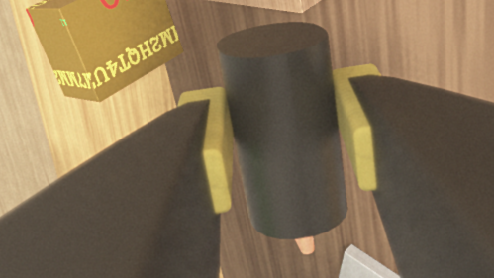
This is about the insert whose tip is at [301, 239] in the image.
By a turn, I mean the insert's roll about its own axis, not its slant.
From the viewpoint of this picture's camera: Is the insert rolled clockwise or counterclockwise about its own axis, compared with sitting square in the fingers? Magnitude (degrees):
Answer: 11° counterclockwise
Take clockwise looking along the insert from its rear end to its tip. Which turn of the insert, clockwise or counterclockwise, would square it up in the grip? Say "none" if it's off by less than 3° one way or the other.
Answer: clockwise
